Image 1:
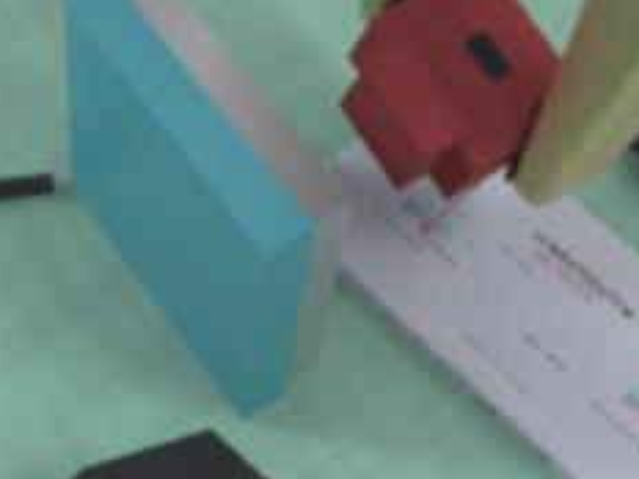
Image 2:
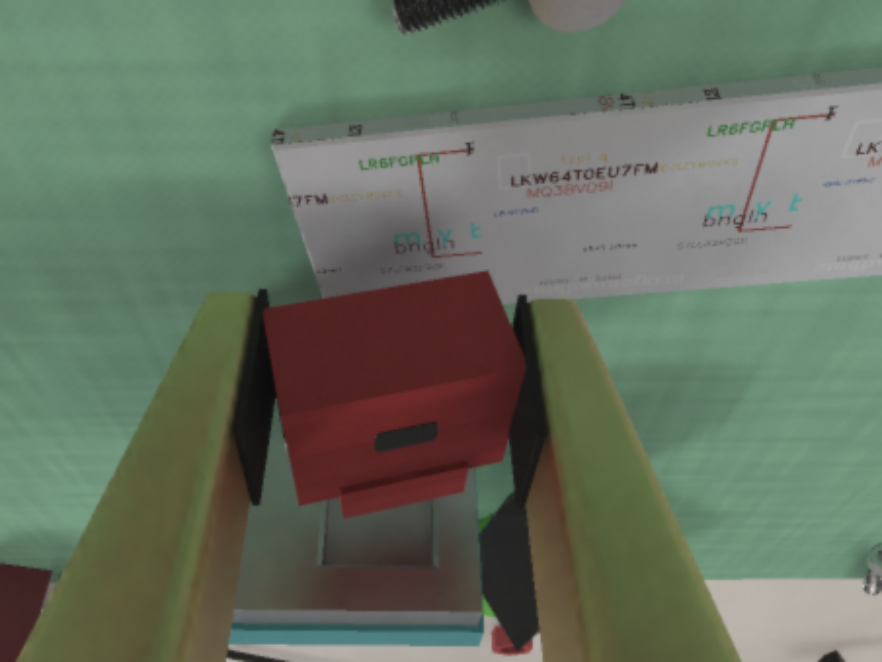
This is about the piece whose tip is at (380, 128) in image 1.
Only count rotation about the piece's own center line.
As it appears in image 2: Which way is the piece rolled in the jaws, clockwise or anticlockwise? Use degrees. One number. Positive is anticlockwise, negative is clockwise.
14.3
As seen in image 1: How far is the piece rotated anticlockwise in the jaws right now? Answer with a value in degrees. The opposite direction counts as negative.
-14.3
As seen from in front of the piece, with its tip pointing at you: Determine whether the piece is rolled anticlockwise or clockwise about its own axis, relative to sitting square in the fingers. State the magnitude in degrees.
Clockwise, 14.3 degrees
